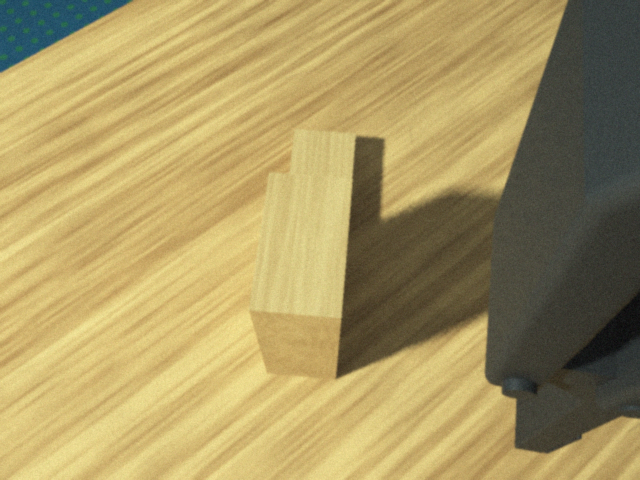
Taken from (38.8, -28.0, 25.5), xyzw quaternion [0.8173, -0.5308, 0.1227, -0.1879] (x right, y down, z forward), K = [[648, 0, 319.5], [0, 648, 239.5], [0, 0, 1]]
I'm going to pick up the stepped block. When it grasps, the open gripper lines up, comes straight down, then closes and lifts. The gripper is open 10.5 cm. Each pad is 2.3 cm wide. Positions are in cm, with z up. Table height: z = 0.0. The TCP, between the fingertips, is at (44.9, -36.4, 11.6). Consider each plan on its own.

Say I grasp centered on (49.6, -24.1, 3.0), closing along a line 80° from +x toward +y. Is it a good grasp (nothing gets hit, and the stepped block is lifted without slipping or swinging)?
No.

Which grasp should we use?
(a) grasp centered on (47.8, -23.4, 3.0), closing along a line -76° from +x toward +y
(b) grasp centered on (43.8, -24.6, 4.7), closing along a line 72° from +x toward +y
(a)

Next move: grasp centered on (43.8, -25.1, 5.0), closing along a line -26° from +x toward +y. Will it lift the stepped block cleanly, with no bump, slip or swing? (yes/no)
no

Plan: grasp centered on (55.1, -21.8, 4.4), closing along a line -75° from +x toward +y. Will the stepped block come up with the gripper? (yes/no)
no

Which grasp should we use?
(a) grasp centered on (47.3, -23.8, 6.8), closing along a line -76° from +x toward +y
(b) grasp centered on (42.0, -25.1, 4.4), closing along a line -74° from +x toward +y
(a)

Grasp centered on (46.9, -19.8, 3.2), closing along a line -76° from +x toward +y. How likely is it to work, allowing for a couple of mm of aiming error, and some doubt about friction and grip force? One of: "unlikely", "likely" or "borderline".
borderline
